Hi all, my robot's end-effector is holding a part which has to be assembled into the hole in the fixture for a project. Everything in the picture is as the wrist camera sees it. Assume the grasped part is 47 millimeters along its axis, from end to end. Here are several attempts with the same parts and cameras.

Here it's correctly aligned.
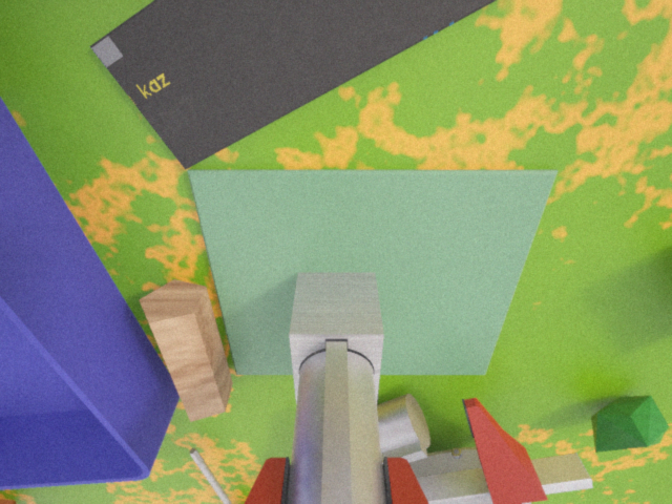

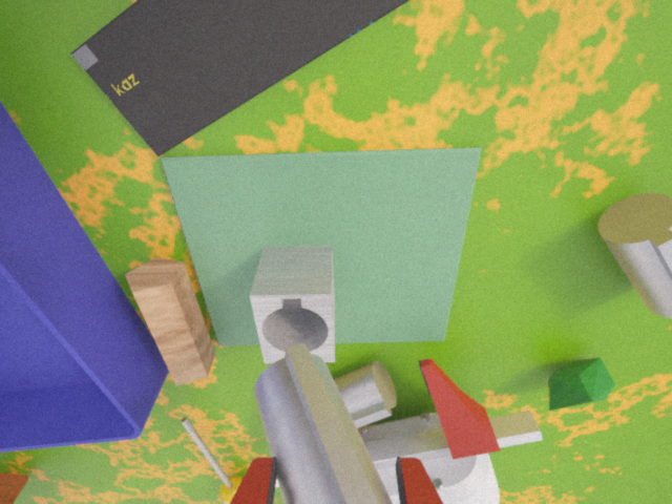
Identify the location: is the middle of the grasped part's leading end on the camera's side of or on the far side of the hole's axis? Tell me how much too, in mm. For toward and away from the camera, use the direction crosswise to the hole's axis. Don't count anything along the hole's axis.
Camera's side, 2 mm
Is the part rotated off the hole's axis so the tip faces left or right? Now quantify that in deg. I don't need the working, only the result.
Left, 23 degrees
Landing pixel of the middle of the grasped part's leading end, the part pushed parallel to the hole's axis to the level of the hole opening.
x=297, y=327
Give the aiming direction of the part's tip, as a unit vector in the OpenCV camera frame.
[-0.39, -0.53, 0.75]

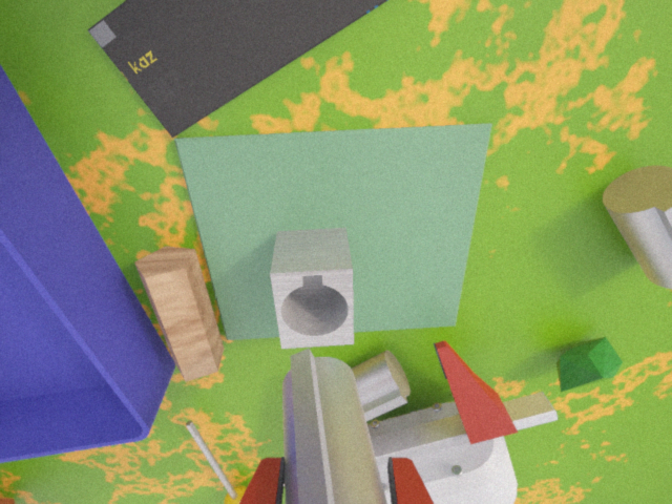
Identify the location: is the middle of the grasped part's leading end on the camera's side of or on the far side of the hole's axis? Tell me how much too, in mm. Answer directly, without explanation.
Far side, 10 mm
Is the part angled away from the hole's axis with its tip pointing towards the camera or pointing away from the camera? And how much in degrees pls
Away, 5 degrees
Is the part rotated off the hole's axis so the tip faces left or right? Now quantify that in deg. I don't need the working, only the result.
Left, 5 degrees
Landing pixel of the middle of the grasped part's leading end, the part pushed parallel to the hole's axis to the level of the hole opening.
x=318, y=332
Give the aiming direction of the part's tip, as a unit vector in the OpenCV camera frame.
[-0.15, -0.45, 0.88]

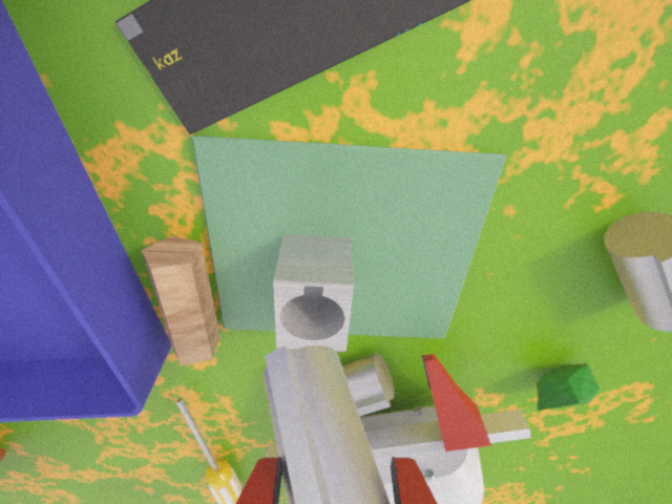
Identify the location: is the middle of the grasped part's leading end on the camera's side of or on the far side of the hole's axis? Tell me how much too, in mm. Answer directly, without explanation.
Camera's side, 5 mm
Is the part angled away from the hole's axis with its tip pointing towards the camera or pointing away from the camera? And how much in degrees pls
Towards, 9 degrees
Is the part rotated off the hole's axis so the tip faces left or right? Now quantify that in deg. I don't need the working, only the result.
Left, 19 degrees
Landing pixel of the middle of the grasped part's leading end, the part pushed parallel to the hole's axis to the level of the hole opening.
x=307, y=307
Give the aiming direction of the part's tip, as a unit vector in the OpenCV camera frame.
[-0.31, -0.68, 0.66]

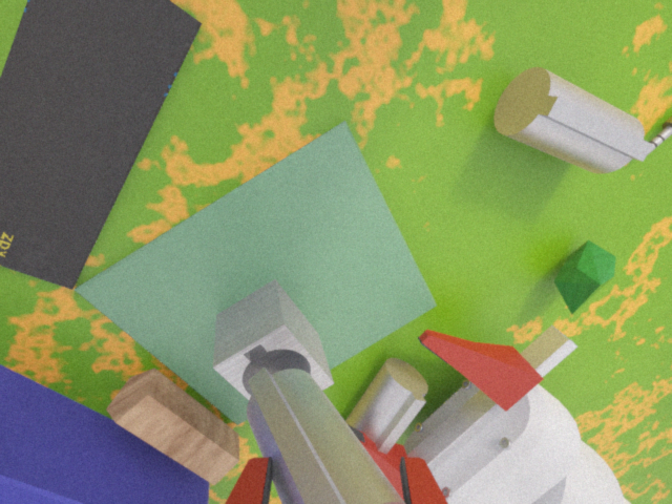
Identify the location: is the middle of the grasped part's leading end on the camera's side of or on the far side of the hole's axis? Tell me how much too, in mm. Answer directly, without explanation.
Camera's side, 3 mm
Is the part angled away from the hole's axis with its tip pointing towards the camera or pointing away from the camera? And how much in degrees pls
Away, 7 degrees
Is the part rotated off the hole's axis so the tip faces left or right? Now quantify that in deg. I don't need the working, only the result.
Left, 14 degrees
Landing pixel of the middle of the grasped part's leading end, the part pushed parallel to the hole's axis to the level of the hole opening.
x=278, y=369
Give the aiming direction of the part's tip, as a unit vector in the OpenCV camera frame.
[-0.47, -0.28, 0.84]

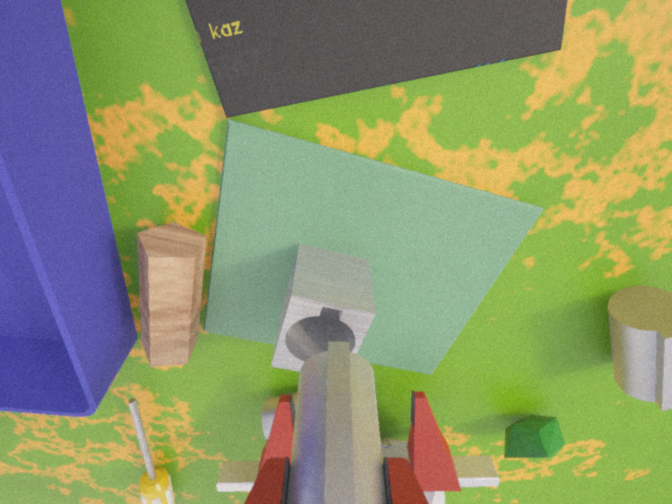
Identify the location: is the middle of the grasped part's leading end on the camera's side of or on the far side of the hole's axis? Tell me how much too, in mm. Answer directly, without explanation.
Far side, 2 mm
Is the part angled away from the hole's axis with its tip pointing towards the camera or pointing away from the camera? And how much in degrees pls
0 degrees
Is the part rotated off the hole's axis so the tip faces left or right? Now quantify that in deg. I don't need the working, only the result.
0 degrees
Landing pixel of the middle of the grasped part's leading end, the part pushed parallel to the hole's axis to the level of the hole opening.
x=336, y=345
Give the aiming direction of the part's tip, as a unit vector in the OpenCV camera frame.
[0.00, -0.56, 0.83]

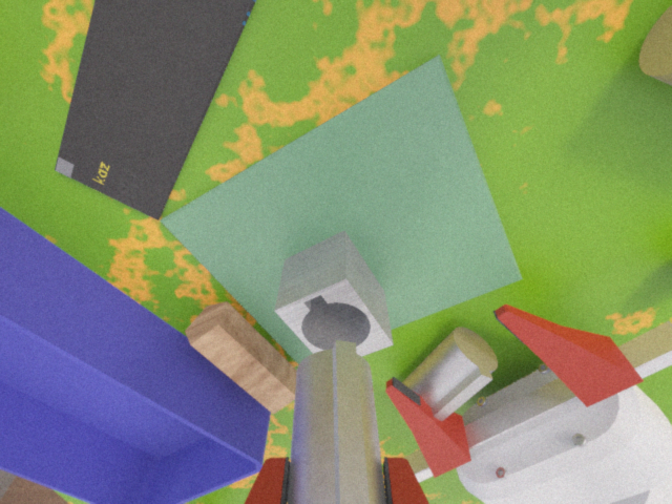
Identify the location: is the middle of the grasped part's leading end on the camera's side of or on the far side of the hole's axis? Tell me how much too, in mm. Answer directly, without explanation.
Far side, 2 mm
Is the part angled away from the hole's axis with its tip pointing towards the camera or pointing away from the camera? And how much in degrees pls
Towards, 2 degrees
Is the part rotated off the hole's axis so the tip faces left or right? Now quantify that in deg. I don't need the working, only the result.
Left, 1 degree
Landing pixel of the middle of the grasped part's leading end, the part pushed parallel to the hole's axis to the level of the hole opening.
x=334, y=333
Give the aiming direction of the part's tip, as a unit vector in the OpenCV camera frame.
[-0.02, -0.59, 0.81]
